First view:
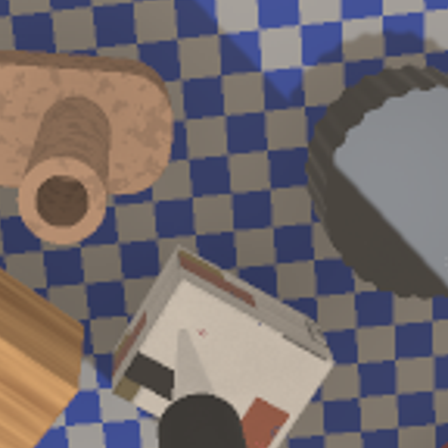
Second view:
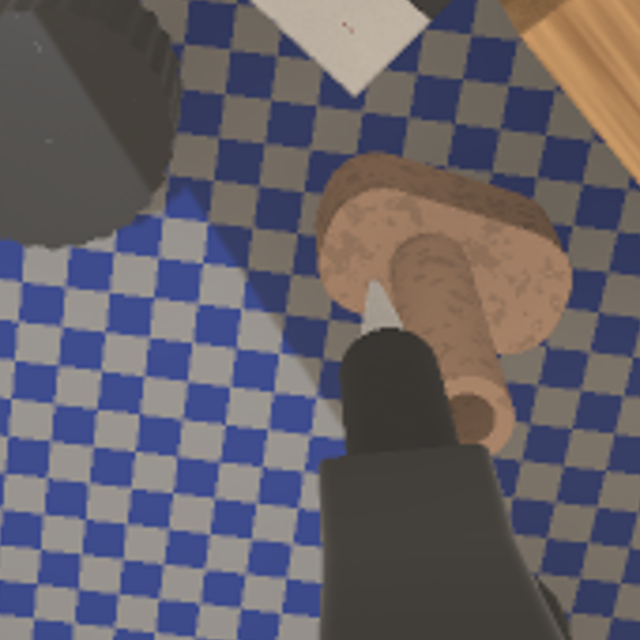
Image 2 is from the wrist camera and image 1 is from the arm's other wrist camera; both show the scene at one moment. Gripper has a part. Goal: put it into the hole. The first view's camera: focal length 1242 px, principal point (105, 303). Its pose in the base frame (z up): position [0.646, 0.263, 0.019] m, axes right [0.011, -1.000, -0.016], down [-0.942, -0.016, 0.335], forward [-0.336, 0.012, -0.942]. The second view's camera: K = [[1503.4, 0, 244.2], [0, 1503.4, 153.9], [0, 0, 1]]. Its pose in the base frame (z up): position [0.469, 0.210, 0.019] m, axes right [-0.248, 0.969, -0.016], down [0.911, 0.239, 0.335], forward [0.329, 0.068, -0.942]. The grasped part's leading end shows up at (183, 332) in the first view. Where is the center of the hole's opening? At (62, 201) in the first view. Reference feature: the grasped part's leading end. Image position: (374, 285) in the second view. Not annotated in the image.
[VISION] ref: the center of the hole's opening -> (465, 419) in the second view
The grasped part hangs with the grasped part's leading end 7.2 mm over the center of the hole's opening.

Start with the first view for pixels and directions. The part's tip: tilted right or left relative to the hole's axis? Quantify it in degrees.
2 deg left
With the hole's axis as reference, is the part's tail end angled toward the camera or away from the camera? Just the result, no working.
Away
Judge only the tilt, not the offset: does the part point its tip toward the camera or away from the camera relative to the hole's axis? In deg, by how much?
5 deg toward
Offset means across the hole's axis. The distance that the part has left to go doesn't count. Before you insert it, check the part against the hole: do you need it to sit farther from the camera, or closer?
Closer
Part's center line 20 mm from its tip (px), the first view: (191, 383)
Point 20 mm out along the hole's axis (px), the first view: (56, 231)
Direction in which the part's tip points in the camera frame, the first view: [-0.02, -0.41, 0.91]
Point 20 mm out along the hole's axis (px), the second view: (481, 483)
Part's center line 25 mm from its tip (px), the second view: (384, 344)
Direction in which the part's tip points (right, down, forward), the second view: [0.03, -0.25, 0.97]
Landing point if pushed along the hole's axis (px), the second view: (371, 267)
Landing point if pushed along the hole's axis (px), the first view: (181, 319)
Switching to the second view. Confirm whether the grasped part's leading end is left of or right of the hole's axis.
Left
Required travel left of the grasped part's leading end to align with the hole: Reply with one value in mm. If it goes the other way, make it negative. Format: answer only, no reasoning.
-10
